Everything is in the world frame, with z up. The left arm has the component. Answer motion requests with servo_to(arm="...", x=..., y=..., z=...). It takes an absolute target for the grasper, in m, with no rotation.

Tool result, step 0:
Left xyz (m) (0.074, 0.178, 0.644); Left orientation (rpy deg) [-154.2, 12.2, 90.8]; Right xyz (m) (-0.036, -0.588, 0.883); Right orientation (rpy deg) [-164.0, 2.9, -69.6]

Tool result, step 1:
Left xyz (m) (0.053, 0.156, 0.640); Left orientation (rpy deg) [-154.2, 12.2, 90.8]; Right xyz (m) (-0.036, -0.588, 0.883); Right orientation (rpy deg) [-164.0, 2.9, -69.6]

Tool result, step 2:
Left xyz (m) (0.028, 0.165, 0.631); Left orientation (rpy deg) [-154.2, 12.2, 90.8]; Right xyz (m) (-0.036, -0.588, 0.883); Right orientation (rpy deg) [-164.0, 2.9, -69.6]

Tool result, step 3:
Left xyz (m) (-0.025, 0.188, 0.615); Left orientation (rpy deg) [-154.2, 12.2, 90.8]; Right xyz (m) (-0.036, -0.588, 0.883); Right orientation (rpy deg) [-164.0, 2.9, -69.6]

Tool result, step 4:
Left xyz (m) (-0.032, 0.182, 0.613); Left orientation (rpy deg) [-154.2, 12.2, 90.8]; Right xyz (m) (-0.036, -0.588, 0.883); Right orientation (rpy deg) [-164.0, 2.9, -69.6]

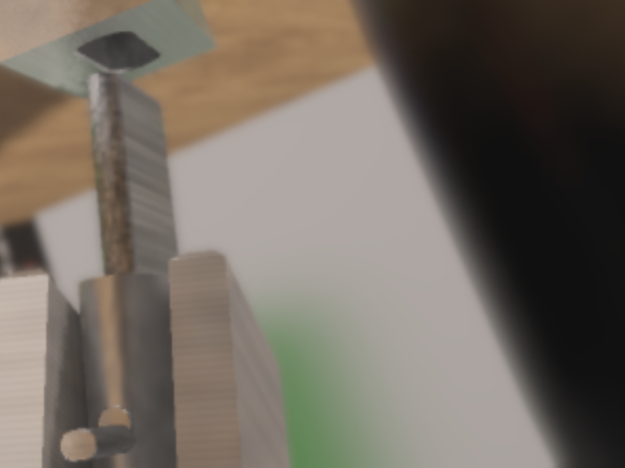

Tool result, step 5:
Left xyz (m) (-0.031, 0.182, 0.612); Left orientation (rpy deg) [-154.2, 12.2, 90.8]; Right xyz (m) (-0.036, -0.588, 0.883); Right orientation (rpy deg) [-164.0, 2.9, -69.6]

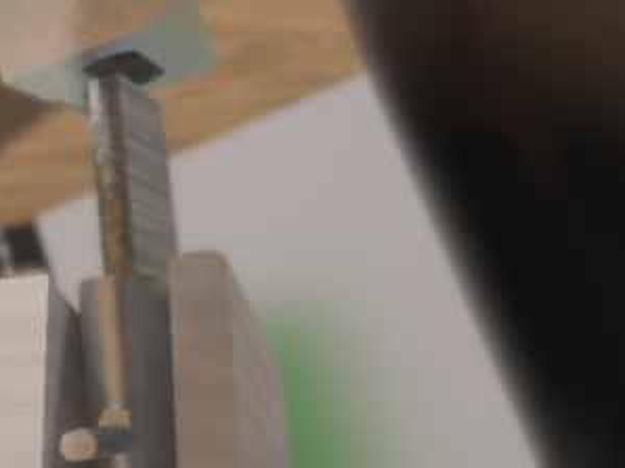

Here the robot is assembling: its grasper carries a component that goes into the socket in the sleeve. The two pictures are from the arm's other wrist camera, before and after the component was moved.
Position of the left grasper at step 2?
(0.028, 0.165, 0.631)
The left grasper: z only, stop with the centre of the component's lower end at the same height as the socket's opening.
servo_to(arm="left", x=-0.031, y=0.182, z=0.611)
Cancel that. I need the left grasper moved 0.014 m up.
servo_to(arm="left", x=-0.031, y=0.182, z=0.626)
